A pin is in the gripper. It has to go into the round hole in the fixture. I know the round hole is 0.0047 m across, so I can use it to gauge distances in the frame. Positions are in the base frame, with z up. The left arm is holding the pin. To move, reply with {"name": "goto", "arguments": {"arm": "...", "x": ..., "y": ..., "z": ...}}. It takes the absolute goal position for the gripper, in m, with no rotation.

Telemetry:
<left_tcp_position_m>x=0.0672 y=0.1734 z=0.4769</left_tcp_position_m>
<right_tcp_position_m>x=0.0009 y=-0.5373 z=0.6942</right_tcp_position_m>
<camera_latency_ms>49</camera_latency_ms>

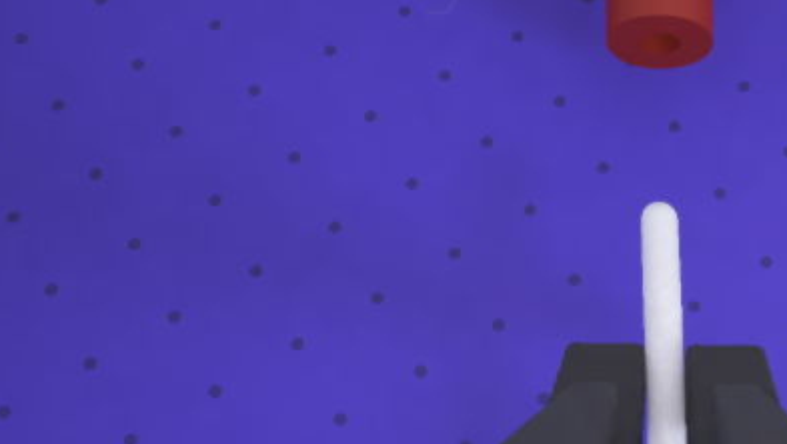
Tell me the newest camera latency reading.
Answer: 49 ms
